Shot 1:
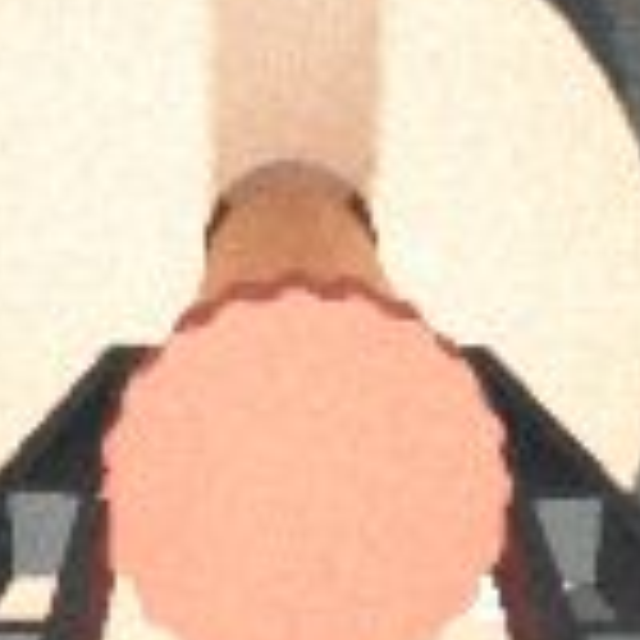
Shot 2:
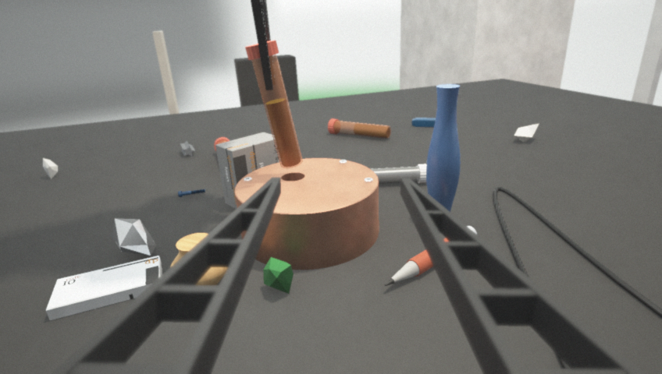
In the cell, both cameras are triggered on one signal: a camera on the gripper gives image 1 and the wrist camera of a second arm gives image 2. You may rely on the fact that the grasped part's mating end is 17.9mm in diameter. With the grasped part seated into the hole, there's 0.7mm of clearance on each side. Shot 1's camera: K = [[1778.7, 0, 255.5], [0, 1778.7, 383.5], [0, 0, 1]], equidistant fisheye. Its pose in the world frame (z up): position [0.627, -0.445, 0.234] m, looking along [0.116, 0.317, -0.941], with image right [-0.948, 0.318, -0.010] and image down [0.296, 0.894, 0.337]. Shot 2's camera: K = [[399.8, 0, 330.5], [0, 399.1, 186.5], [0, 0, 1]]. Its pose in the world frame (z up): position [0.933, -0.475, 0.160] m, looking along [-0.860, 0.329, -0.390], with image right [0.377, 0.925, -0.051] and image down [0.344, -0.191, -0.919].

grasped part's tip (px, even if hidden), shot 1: (292, 272)
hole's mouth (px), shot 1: (290, 245)
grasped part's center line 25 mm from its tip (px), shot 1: (294, 307)
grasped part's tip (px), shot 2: (291, 164)
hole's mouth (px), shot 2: (293, 176)
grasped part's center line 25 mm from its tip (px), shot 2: (284, 134)
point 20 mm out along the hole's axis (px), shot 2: (290, 153)
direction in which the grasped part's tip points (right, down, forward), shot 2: [0.20, 0.90, 0.39]
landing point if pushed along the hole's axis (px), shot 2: (293, 176)
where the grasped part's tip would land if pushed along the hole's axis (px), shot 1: (291, 245)
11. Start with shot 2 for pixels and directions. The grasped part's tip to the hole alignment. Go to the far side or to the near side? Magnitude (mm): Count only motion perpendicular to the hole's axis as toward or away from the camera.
0.0 mm
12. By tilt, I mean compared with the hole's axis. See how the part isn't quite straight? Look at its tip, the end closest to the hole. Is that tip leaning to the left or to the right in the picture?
Right
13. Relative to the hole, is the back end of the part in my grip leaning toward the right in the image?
No
